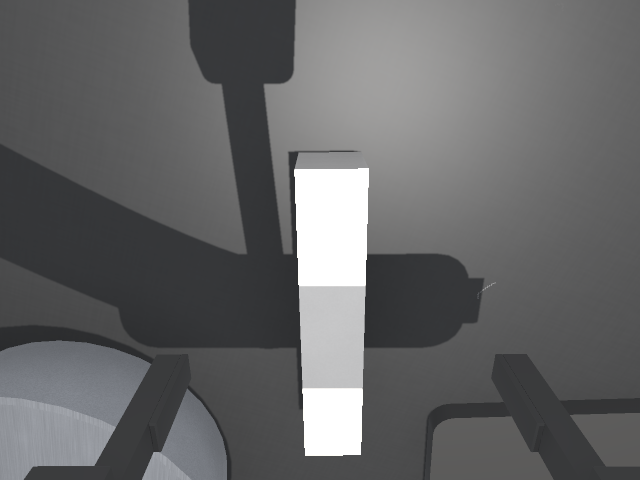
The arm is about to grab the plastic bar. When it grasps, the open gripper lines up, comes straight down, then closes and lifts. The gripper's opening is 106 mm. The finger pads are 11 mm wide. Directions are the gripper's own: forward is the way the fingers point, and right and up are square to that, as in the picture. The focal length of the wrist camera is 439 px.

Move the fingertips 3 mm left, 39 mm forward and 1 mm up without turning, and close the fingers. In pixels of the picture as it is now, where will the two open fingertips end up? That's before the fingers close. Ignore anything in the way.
[208, 305] and [454, 304]

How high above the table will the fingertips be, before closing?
10 mm

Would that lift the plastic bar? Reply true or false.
true

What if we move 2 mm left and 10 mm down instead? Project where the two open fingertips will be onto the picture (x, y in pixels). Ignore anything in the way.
[186, 388] and [481, 388]

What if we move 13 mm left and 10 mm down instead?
[157, 387] and [452, 387]
